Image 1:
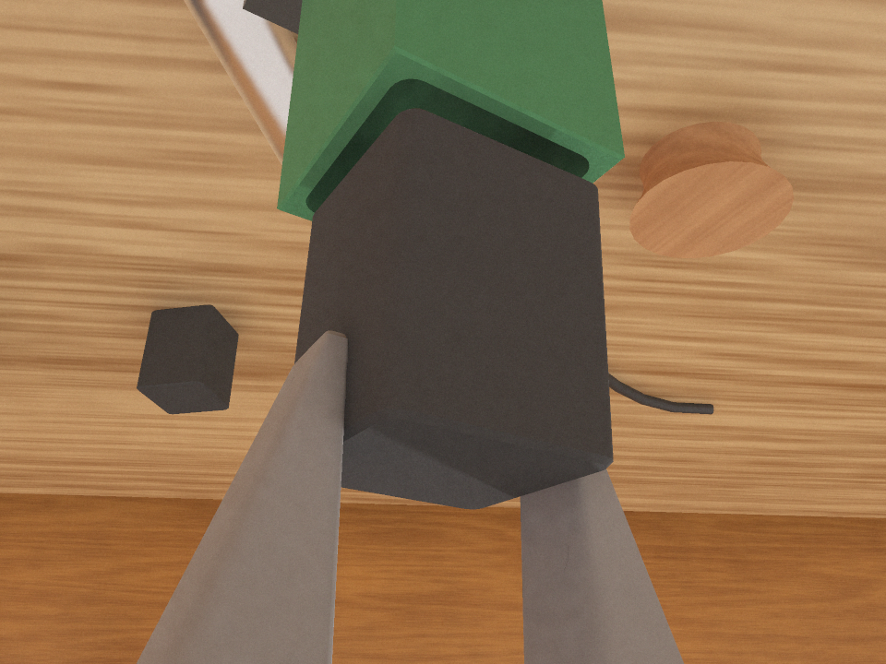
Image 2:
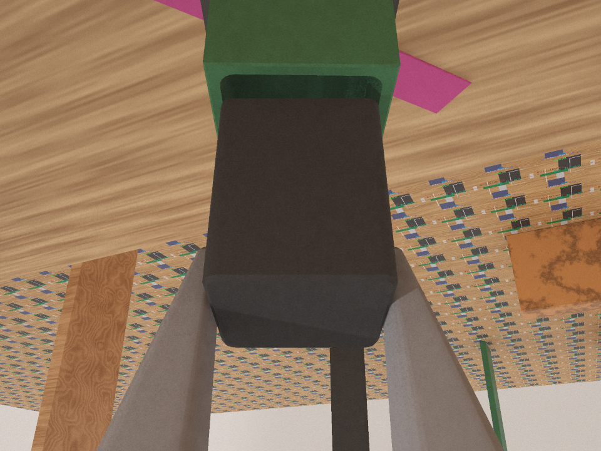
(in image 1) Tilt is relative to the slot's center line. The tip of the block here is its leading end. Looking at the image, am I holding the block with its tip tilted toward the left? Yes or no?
No
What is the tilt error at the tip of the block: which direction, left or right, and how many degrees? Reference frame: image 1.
Right, 2.2°
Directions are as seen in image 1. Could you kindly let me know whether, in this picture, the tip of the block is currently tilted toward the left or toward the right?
The tip is tilted toward the right.
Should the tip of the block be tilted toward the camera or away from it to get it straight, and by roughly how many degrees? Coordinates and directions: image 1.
Away from the camera, 3.5°
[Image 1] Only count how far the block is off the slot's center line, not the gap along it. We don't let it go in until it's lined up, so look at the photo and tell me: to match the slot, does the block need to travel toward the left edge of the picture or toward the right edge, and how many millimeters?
Toward the left edge, 0.9 mm
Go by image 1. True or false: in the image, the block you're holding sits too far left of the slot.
False
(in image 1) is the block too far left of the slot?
no
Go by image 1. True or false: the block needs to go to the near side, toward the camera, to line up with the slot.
False
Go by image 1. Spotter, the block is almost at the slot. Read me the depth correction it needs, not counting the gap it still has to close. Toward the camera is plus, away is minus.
-1.4 mm
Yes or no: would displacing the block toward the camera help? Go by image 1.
No
